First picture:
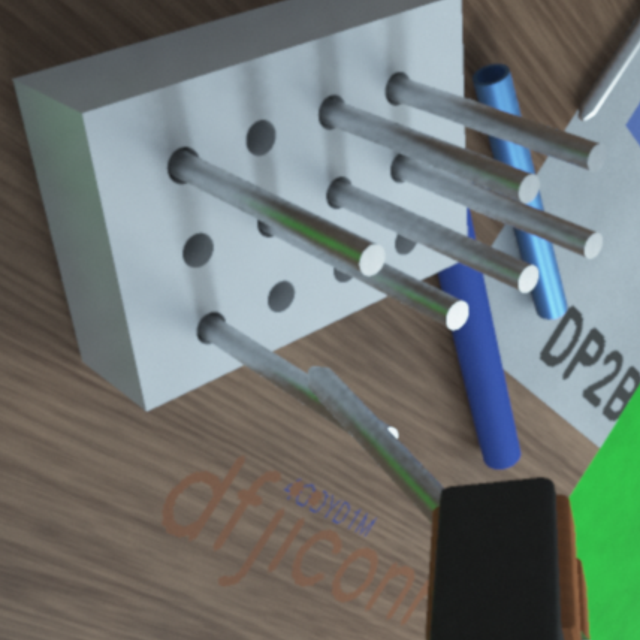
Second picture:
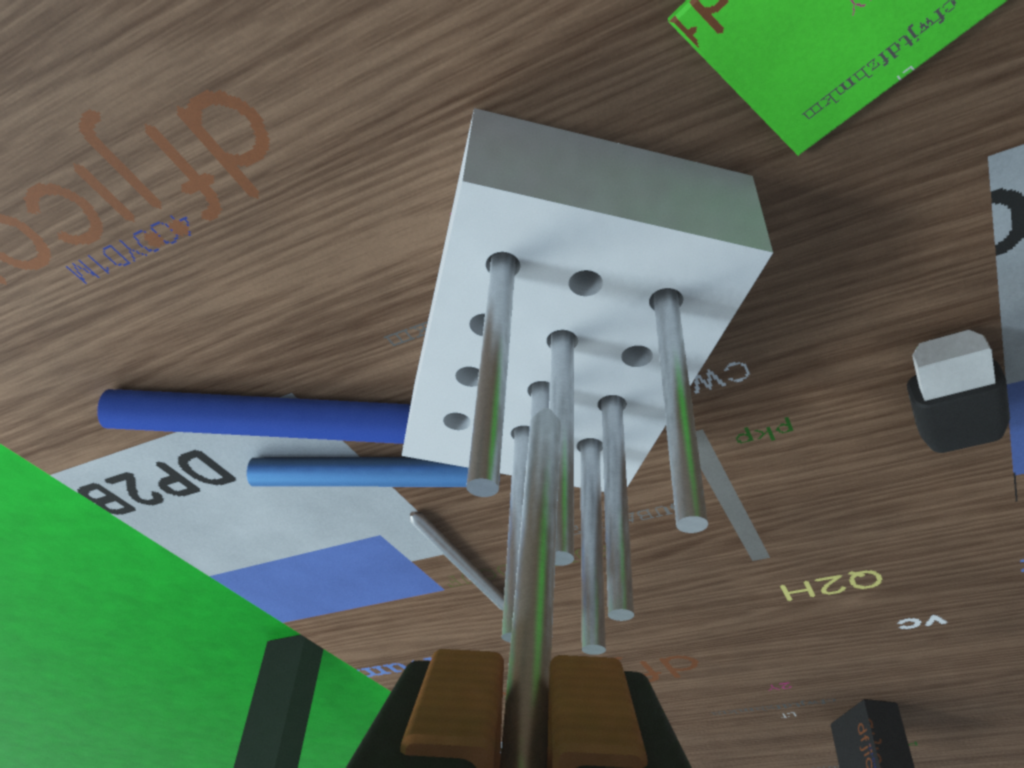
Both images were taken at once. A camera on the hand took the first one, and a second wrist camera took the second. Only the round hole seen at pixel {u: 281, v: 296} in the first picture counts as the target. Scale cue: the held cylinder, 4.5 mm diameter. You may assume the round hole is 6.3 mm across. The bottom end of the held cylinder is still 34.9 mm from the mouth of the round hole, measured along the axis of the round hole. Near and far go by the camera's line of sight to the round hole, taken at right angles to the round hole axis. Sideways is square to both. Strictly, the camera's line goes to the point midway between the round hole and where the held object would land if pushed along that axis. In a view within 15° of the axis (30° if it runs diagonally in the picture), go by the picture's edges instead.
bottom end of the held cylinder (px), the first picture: (312, 371)
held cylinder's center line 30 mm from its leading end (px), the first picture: (414, 480)
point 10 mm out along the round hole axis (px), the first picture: (314, 315)
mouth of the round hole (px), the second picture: (485, 325)
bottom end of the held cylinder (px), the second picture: (546, 412)
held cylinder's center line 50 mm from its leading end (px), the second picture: (525, 731)
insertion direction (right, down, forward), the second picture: [0.05, -0.75, 0.66]
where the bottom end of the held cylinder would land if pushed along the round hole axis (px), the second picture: (550, 262)
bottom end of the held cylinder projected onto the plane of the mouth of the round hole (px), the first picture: (190, 294)
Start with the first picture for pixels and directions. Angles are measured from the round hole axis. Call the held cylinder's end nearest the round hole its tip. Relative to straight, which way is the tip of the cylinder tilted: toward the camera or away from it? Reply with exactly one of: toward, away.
away
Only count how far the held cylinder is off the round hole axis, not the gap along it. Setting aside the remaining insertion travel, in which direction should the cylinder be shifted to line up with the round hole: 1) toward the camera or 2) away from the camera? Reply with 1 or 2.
2
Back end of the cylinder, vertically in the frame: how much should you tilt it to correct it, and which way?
10°, up
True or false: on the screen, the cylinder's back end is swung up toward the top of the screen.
False
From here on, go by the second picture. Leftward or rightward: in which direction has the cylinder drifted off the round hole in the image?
Rightward
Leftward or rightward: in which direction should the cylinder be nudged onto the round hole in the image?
Leftward
